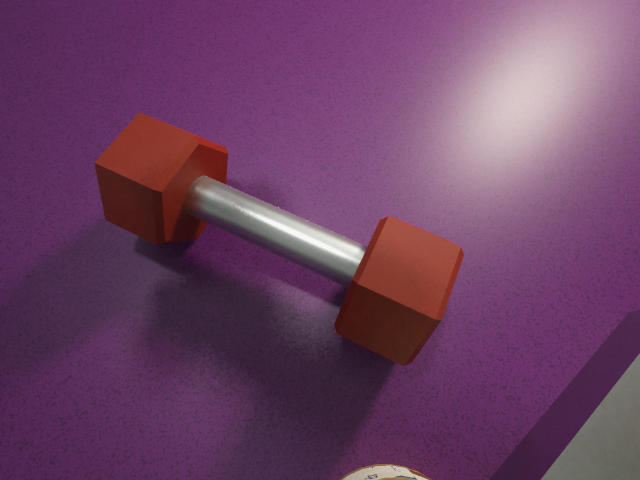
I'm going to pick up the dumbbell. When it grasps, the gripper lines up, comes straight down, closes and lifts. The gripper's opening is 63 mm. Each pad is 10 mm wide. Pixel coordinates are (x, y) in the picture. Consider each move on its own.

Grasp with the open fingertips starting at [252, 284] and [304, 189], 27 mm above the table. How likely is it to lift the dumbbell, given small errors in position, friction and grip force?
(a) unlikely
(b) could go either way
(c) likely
b

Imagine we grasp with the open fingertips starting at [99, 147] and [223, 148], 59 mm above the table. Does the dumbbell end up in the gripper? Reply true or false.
false
